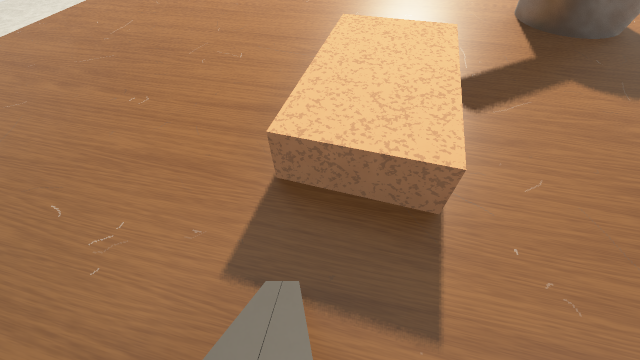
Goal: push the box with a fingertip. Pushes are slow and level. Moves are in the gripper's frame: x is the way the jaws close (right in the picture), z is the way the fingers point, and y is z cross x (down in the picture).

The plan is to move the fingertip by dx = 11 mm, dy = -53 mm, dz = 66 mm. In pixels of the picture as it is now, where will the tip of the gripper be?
[315, 144]

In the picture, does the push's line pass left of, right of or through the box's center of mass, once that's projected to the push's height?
Left of it

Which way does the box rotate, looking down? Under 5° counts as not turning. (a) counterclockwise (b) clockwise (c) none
b

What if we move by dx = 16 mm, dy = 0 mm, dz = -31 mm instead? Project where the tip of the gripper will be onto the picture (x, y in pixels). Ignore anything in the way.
[321, 356]
